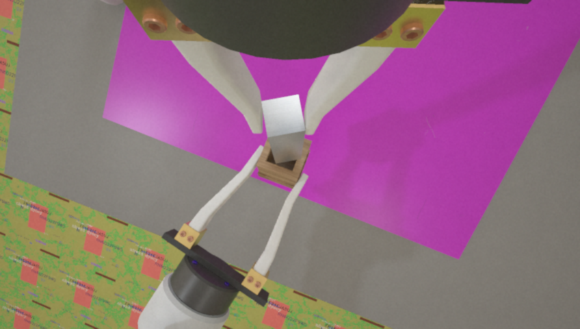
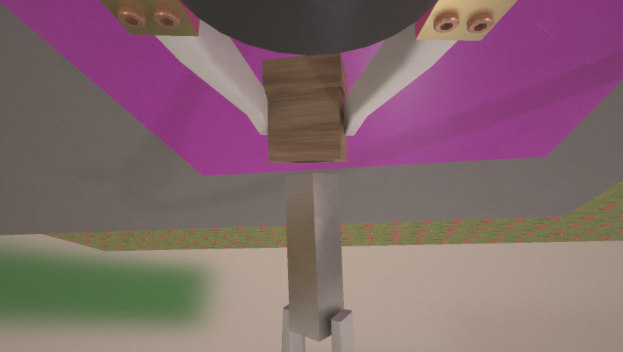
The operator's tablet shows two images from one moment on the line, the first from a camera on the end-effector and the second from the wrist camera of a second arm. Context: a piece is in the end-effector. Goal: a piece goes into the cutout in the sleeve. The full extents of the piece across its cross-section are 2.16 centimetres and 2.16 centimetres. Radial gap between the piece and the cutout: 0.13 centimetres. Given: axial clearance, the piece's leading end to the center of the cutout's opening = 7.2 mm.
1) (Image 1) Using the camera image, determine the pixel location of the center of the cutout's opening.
(284, 152)

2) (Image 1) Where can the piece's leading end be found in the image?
(286, 148)

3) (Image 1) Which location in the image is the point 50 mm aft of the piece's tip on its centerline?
(284, 132)

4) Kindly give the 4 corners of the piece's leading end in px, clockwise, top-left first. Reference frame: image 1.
(271, 139), (296, 134), (301, 158), (275, 163)

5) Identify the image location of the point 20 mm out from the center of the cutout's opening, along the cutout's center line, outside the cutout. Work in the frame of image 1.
(284, 146)

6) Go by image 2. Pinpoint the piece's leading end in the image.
(311, 174)

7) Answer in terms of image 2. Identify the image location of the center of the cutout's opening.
(311, 161)

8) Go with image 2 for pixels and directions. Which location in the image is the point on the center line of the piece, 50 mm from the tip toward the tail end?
(314, 263)

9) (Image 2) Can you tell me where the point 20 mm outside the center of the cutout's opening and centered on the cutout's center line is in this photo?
(312, 197)

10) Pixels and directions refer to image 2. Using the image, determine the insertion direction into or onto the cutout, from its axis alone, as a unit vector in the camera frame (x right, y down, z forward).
[-0.03, -1.00, 0.00]

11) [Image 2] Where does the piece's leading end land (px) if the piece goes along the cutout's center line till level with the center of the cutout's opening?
(311, 161)

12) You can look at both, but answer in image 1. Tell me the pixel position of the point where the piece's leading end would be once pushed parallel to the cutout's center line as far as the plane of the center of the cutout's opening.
(285, 151)

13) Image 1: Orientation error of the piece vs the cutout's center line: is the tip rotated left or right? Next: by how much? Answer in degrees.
Right, 2°

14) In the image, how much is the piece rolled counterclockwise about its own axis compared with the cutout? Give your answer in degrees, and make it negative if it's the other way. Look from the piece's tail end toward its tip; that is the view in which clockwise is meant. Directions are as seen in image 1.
31

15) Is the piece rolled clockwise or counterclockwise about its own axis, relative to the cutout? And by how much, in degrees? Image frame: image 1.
Counterclockwise, 31°

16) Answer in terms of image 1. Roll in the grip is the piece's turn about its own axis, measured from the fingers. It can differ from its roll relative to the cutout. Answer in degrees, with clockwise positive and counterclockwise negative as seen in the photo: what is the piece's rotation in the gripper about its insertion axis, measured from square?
-11°

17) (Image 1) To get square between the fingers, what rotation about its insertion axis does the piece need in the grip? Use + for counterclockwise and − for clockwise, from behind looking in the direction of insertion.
-11°

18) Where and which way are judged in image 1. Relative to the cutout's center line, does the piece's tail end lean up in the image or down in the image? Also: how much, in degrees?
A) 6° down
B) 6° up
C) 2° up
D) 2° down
D

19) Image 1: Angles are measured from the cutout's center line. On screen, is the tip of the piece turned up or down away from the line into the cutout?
up

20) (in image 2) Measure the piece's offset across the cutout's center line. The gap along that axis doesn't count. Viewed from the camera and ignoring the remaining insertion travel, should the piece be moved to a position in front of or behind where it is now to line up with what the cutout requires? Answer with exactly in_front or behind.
in_front

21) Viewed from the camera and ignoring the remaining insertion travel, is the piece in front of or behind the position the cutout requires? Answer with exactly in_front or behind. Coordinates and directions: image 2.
behind
